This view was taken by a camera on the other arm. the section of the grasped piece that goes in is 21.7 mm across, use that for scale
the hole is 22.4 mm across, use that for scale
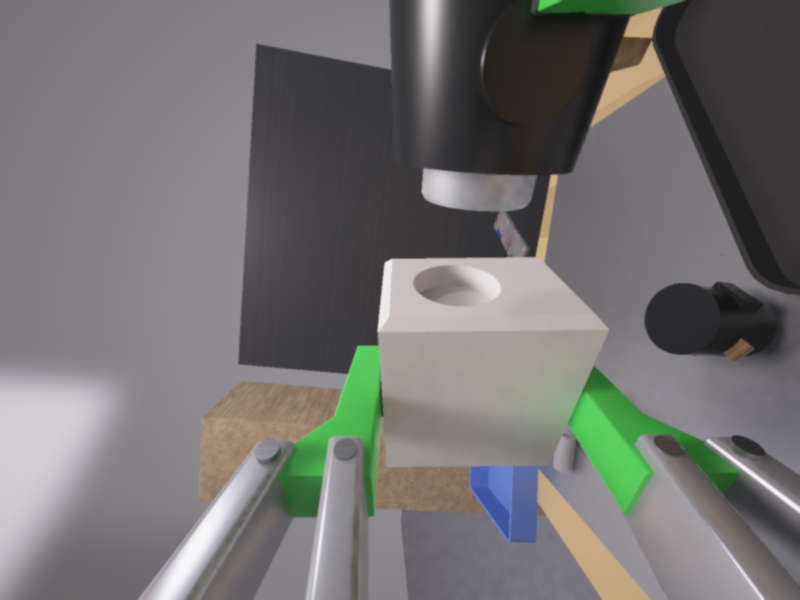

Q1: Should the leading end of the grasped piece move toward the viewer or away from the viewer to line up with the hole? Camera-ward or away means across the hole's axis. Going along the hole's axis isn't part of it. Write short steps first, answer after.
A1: Tip at (474, 199), hole at (455, 283)
Gap along the axis ≈ 22.4 mm
Pushed straight in, it lands at (463, 292)
Its miss has a component of 8.8 px toward the viewer
Scale that way ≈ 1.91 px/mm
Offset = 8.8 / 1.91 = 4.6 mm
Answer: away

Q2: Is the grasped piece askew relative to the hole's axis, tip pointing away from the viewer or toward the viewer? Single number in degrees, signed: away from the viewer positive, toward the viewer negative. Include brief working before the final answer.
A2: If it were straight, the grasped piece would be seen about 77° from end-on
It's seen about 79° from end-on
Its rear end leans 79 - 77 = 2° away from the viewer, so its tip points toward the viewer
Answer: -2

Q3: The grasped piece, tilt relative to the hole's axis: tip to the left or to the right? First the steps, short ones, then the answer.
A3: Tip at (474, 199)
20 mm back along its center line: (492, 79)
If it were straight, that would be at (487, 78)
The difference has a component of 4.7 px to the right
At about 6.02 px/mm, that's 4.7 / 6.02 = 0.8 mm
Its rear end leans asin(0.8 / 20) = 2° that way, so its tip points to the left
Answer: left

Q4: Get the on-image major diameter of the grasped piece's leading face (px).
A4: 103 px

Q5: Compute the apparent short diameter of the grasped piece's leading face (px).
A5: 20 px

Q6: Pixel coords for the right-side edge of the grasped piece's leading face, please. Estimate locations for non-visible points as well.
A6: (526, 203)

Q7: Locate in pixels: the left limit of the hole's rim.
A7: (413, 279)

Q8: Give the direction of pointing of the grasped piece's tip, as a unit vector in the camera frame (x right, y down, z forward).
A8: [-0.03, 0.86, 0.50]
